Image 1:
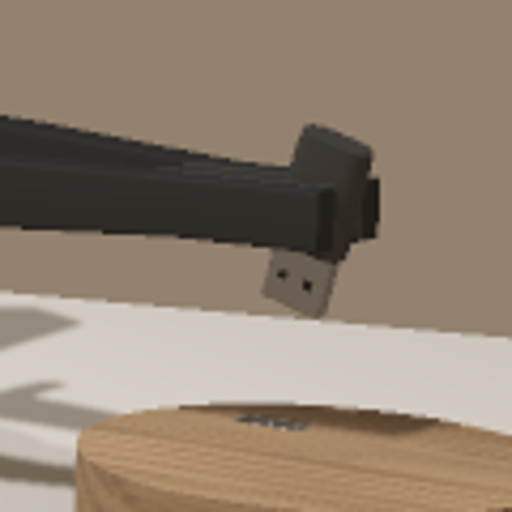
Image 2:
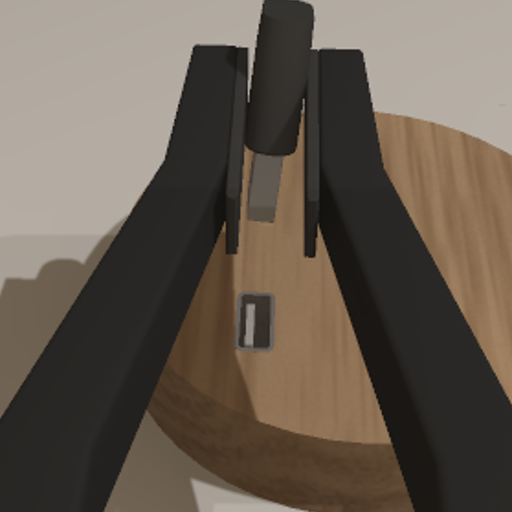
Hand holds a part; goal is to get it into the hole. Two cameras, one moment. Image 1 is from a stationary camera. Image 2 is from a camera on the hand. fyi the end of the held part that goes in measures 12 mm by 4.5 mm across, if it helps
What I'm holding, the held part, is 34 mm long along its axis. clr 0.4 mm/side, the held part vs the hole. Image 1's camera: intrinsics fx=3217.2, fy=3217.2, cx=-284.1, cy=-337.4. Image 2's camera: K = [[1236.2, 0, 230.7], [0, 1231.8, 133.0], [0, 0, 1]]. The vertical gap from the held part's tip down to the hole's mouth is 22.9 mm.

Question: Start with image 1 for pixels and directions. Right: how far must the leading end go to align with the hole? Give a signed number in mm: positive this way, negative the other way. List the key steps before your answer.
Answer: Leading end at [293, 304], hole at [272, 423]
Gap along the axis ≈ 22.9 mm
Pushed straight in, it lands at [290, 426]
Its miss has a component of 18.3 px right
Scale that way ≈ 5.36 px/mm
Offset = 18.3 / 5.36 = 3.4 mm
Answer: -3.4
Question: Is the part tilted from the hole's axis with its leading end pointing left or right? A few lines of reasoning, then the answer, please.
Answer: Leading end at [293, 304]
30 mm back along its center line: [332, 160]
If it were straight, that would be at [296, 146]
The difference has a component of 36.0 px right
At about 5.4 px/mm, that's 36.0 / 5.4 = 6.7 mm
Its top leans asin(6.7 / 30) = 13° that way, so its leading end points left
Answer: left
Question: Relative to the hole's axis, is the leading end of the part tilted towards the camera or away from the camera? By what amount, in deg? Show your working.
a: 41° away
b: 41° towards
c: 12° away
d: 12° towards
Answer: If it were straight, the part would be seen about 80° from end-on
It's seen about 68° from end-on
Its top leans 80 - 68 = 12° towards the camera, so its leading end points away from the camera
Answer: c
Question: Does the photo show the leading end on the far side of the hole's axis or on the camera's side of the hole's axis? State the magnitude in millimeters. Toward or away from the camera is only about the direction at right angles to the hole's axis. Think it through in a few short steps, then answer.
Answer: Image 1: leading end at [293, 304], hole at [272, 423]
Image 2: leading end at [260, 207], hole at [255, 321]
Let g be the gap along the axis, d the offset away from image 1's camera, and s the offset to the right in image 1
s ≈ 3.4 mm
In image 1 it looks 22.1 mm out along the axis: 0.98 g + 0.2 d = 22.1
In image 2 it looks 0.4 mm across the axis (right is positive): -0.91 d - 0.41 s = 0.4
Solving: g = 23.0 mm, d = -2.0 mm
Answer: camera's side, 2.0 mm
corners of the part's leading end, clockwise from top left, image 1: [260, 294], [270, 289], [326, 315], [315, 320]
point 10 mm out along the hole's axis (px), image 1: [273, 370]
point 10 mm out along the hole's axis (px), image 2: [256, 279]
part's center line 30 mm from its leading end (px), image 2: [285, 34]
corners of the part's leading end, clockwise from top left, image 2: [247, 191], [273, 194], [273, 223], [246, 220]
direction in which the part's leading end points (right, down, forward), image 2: [-0.12, 0.93, 0.35]
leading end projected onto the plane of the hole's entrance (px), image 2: [257, 305]
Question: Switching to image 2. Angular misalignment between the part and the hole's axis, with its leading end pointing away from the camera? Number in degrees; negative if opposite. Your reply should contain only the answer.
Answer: -17
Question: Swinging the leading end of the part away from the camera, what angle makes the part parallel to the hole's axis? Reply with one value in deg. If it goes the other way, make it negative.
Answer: 17
